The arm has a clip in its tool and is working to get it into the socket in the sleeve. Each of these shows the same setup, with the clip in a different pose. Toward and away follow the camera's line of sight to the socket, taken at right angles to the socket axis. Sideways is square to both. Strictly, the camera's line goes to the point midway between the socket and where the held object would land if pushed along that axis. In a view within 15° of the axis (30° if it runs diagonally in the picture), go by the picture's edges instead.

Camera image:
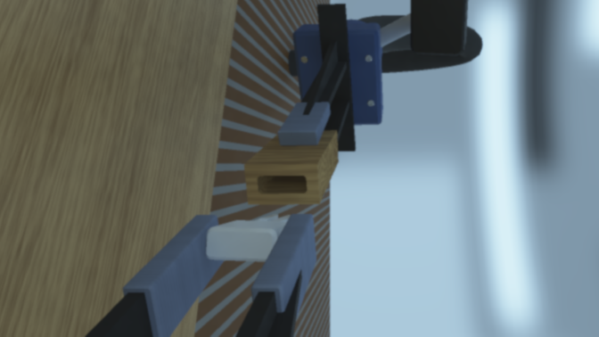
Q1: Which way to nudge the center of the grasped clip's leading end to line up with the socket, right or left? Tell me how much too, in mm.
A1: left, 11.4 mm
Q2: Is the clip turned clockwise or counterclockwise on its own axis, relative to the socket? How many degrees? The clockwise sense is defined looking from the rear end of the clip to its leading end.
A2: 0°
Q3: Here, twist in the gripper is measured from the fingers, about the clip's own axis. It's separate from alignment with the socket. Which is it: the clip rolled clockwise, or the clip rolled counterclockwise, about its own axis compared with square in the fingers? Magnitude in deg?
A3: clockwise, 1°
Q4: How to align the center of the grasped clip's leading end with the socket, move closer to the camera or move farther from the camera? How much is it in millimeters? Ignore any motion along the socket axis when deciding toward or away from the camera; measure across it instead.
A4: closer, 10.0 mm
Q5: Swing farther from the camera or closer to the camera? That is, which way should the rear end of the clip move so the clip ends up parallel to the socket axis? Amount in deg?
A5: farther, 15°
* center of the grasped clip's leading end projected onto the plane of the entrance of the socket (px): [295, 218]

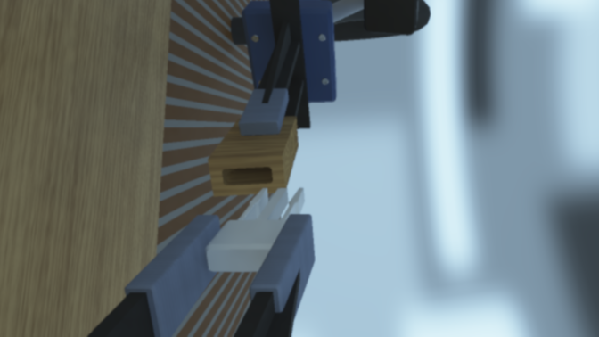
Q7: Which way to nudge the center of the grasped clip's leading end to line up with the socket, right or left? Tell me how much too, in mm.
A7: left, 15.6 mm
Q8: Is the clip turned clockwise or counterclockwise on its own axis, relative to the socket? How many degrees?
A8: counterclockwise, 1°
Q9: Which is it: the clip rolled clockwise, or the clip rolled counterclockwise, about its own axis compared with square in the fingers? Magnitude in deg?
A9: 0°
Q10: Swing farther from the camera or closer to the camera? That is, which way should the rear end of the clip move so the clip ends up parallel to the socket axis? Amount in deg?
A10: farther, 1°
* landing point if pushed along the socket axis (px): [286, 183]
